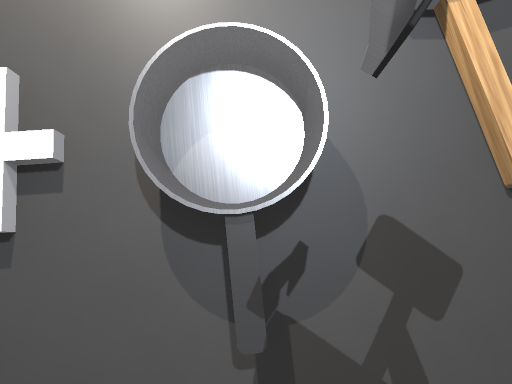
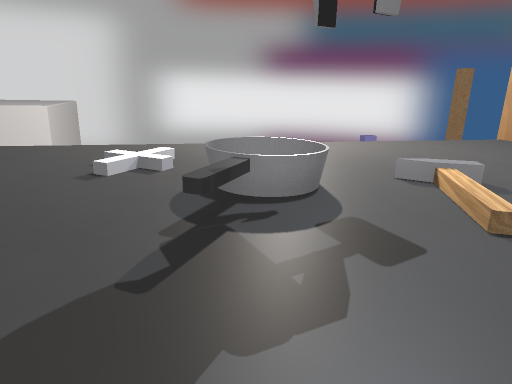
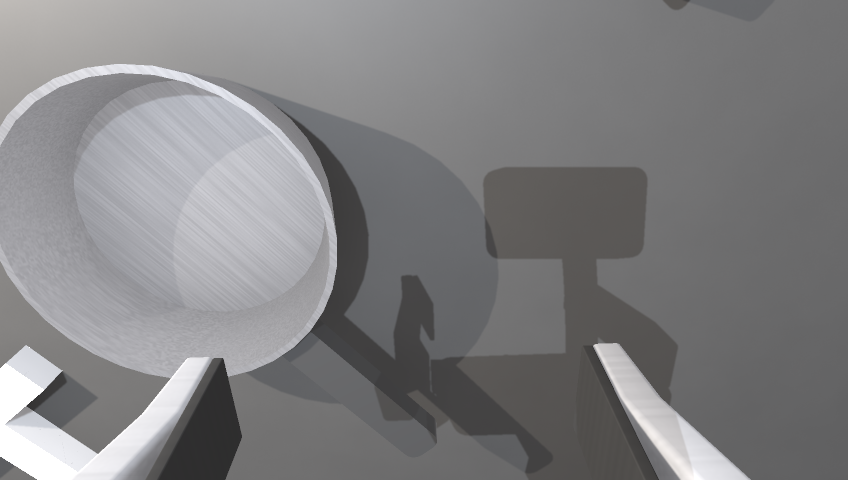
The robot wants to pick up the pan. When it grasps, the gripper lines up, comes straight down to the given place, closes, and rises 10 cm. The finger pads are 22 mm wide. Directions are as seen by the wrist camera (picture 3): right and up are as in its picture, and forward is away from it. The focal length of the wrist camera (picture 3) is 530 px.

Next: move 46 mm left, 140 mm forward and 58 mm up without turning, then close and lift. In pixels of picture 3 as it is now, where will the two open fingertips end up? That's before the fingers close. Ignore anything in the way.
(242, 188) and (395, 183)

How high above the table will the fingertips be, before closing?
27 mm

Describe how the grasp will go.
It swings in the fingers, since they grip too far from its center of mass.

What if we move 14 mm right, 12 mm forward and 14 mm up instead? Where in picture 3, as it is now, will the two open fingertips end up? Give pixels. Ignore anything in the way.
(312, 324) and (621, 314)

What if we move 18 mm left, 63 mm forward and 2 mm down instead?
(247, 346) and (466, 339)

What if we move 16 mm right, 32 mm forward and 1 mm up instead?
(334, 357) and (601, 348)
